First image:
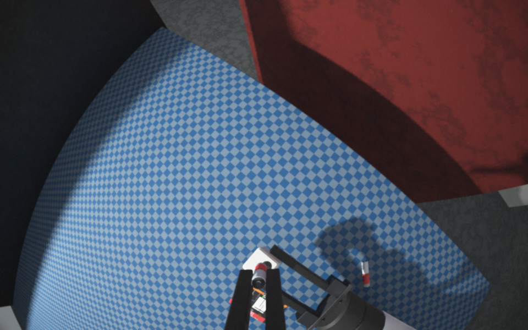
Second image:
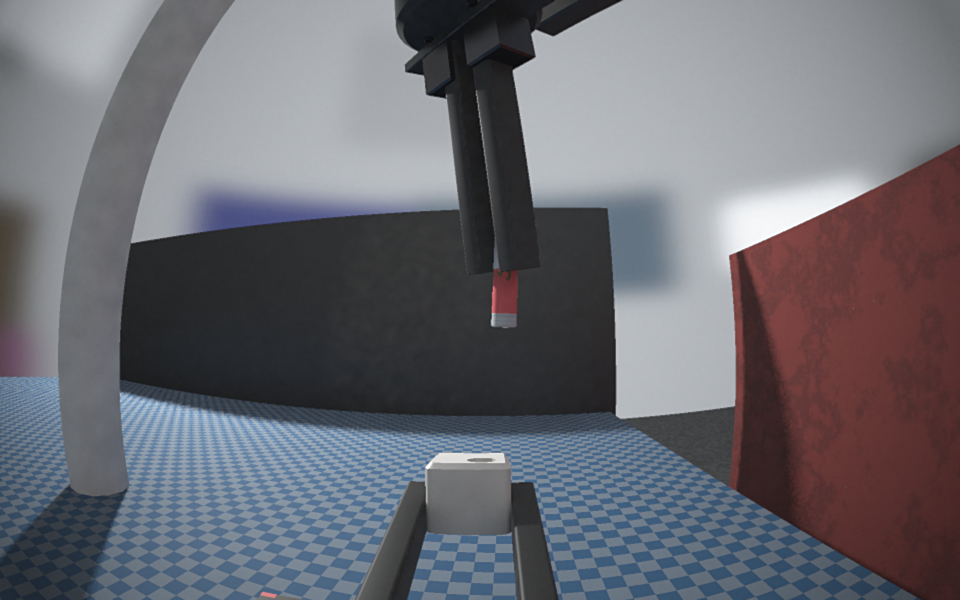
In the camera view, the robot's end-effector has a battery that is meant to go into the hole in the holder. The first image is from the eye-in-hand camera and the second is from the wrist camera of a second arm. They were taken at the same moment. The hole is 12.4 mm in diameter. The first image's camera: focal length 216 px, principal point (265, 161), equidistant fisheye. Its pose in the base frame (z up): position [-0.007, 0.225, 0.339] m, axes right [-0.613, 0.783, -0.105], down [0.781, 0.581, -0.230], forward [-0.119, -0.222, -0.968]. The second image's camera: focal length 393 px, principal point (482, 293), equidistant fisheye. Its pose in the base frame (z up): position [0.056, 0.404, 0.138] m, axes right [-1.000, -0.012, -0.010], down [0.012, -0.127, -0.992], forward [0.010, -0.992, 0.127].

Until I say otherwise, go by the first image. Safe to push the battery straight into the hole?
Not yet. Swing the battery's back end 10.8° left and 5.2° up in the image, pivoting on its leading end. Move the battery 6.2 mm left and 7.6 mm down in the image. Then slide it straight in.
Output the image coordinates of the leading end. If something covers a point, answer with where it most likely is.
(261, 267)
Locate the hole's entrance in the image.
(266, 265)
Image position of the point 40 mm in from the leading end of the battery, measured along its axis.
(258, 281)
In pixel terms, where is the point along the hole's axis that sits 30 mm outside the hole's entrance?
(260, 270)
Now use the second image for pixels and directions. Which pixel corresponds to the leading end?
(503, 327)
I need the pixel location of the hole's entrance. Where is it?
(481, 460)
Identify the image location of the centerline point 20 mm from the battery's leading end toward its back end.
(505, 280)
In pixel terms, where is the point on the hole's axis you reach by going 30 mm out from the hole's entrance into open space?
(481, 388)
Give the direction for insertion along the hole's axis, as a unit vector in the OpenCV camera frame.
[0.01, 0.97, -0.26]
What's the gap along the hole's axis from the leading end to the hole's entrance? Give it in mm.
56.1 mm
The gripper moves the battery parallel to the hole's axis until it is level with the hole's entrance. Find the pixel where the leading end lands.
(505, 459)
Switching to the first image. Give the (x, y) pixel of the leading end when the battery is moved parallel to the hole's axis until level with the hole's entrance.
(272, 259)
